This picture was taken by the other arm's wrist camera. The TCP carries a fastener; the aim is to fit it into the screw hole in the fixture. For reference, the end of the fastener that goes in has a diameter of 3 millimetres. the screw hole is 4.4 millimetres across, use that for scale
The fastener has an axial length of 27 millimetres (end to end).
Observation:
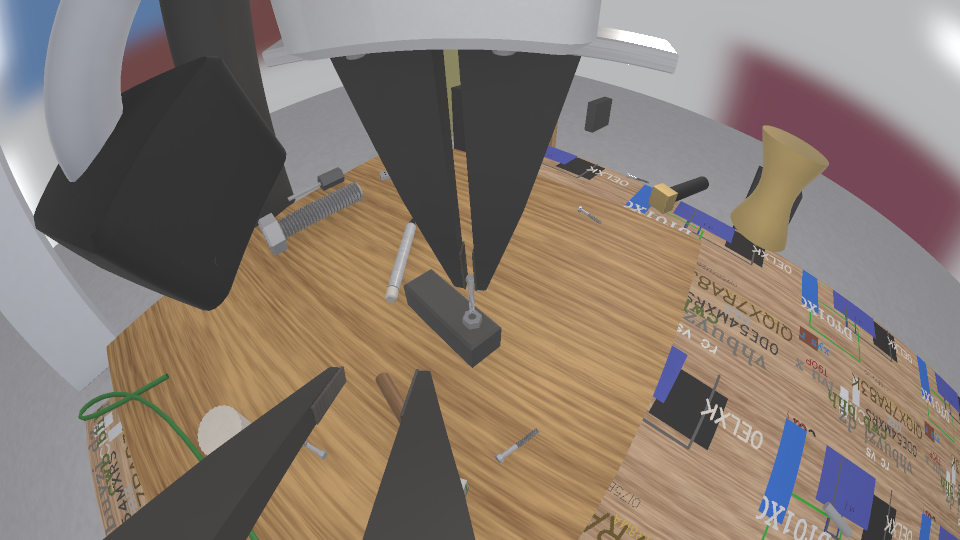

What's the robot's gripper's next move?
It's lined up and straight, so guide it straight in.
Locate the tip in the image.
(472,311)
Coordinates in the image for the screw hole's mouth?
(472,316)
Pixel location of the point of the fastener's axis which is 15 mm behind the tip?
(471,292)
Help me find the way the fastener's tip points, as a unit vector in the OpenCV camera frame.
[0.01, 0.72, 0.70]
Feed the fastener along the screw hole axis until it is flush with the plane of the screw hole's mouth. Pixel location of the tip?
(472,316)
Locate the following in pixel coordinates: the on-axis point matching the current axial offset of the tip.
(471,311)
